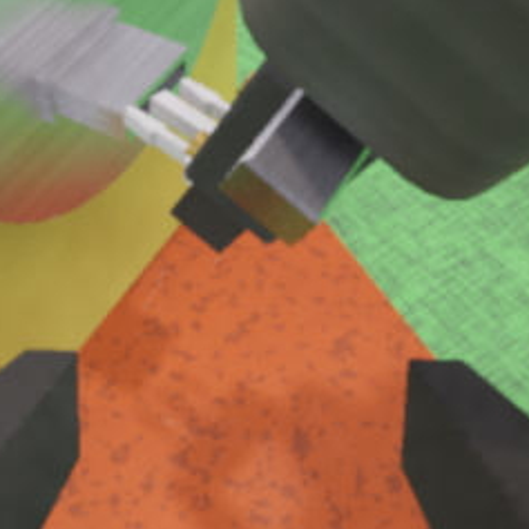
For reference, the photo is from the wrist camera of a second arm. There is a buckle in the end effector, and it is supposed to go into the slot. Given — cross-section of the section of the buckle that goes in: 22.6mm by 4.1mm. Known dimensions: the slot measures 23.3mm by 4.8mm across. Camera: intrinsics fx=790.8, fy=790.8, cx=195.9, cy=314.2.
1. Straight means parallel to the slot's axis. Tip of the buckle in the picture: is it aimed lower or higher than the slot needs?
higher
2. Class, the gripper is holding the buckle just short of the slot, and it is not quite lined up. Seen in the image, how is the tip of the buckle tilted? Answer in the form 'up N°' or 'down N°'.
up 10°
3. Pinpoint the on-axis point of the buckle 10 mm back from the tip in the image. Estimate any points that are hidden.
(188, 121)
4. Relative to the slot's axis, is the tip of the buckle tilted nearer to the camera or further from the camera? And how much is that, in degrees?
5° further
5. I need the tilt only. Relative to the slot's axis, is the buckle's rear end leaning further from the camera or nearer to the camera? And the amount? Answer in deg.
5° nearer
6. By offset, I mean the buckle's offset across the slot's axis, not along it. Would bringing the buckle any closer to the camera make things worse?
Yes
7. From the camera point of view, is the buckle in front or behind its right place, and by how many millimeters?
In front, 9 mm
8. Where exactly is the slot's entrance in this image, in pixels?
(159, 94)
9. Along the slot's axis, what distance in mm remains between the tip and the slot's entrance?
5 mm
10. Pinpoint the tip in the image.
(156, 100)
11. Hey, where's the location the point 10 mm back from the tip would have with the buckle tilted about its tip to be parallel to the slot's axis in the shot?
(193, 115)
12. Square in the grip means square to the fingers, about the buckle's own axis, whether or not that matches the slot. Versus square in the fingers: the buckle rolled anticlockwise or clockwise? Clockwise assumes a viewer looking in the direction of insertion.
clockwise
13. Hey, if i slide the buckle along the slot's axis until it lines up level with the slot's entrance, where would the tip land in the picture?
(139, 93)
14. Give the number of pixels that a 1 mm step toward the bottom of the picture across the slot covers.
4.3
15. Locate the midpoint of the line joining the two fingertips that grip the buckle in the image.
(244, 170)
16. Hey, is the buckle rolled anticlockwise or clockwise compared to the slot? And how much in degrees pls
12° clockwise
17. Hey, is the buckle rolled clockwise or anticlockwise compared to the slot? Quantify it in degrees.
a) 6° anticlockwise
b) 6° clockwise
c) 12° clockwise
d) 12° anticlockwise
c
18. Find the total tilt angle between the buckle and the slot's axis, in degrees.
11
